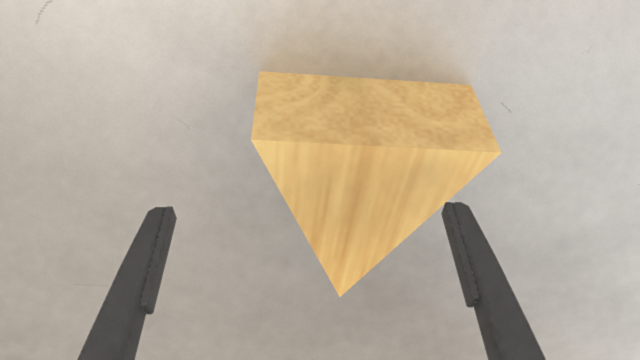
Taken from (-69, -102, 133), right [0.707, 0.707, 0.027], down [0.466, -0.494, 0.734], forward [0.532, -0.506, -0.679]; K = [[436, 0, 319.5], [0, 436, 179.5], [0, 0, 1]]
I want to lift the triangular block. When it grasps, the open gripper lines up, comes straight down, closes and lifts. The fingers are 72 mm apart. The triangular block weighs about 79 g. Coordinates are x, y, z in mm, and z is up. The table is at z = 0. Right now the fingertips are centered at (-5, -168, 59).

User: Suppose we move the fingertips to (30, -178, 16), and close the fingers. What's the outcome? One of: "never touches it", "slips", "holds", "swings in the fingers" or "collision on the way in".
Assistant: holds
